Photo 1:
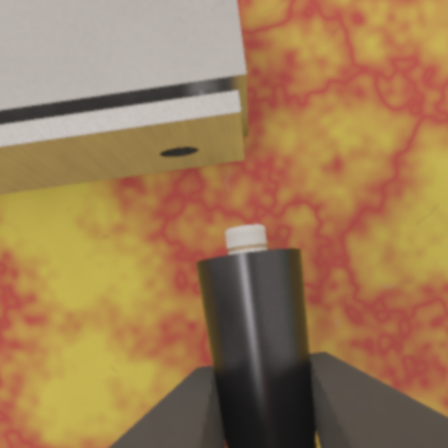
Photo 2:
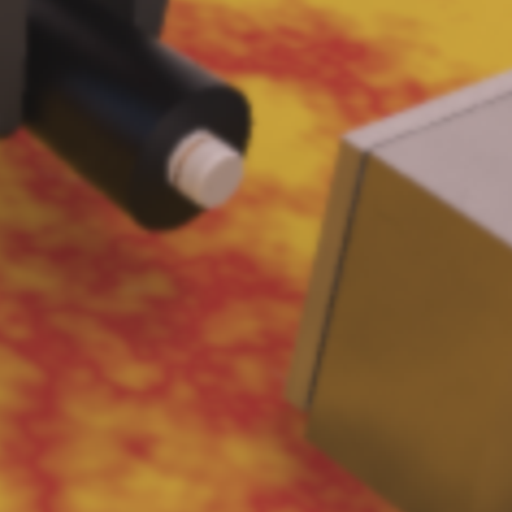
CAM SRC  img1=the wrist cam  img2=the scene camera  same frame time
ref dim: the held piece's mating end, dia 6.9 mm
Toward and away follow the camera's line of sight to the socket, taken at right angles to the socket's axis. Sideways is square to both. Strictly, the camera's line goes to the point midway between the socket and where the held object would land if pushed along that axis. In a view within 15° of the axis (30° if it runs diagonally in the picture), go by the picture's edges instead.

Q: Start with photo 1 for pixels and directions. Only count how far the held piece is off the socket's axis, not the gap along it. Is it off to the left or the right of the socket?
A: right
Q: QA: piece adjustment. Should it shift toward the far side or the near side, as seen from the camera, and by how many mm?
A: Far side, 4.7 mm
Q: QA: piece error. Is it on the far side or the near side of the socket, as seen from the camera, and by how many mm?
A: Near side, 4.7 mm
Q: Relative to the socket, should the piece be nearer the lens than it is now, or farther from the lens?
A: Farther
